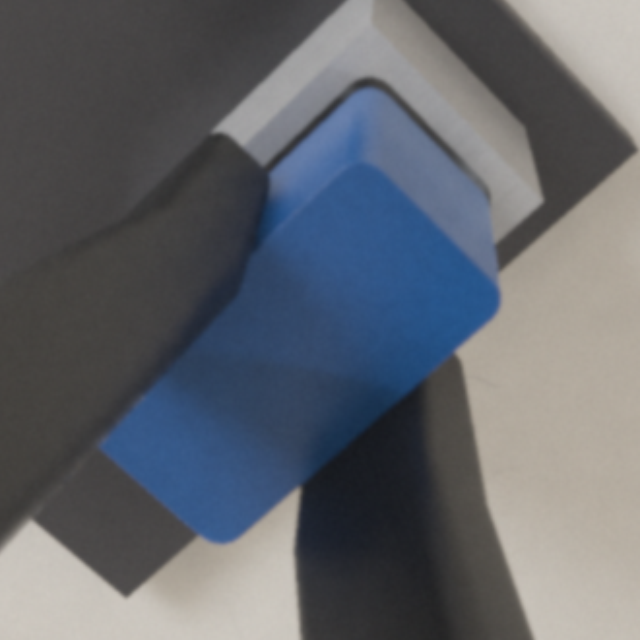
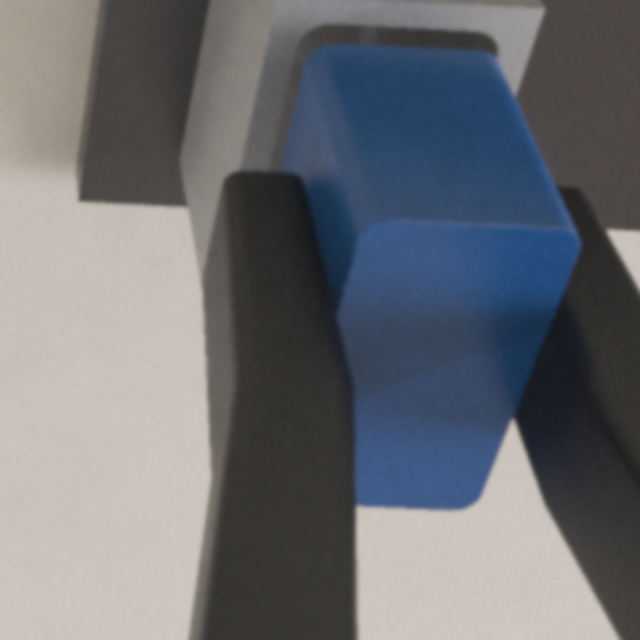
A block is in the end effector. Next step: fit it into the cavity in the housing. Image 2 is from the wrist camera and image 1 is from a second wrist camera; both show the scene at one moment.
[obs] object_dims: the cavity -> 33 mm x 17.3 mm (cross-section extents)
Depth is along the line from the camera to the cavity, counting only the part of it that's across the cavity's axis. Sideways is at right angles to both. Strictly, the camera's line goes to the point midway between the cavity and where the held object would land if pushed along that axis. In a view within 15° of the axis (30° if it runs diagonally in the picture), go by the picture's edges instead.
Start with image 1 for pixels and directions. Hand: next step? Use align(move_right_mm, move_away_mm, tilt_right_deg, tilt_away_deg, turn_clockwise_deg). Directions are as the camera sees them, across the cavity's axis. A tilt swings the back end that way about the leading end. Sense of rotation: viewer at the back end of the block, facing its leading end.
align(-0.1, 0.0, 0, 0, 0)
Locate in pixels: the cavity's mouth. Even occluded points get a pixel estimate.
[307, 253]
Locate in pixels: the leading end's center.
[306, 263]
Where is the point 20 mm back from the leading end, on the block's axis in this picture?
[290, 349]
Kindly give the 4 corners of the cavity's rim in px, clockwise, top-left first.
[116, 305], [370, 64], [503, 200], [250, 426]
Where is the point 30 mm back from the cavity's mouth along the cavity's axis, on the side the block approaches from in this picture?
[283, 391]
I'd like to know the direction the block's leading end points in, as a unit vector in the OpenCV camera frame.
[0.01, -0.38, 0.92]
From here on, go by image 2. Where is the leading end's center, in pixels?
[366, 193]
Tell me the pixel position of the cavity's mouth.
[362, 176]
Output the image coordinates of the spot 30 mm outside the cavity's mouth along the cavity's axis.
[437, 424]
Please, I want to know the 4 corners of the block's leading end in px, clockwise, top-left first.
[309, 42], [505, 51], [416, 325], [244, 317]
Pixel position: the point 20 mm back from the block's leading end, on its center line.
[416, 353]
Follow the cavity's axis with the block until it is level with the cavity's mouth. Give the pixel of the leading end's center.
[361, 176]
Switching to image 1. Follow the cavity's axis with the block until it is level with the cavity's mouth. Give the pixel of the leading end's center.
[308, 254]
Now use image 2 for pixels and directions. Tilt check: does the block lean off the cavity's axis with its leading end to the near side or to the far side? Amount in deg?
0 deg
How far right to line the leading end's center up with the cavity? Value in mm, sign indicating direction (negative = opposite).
+0.1
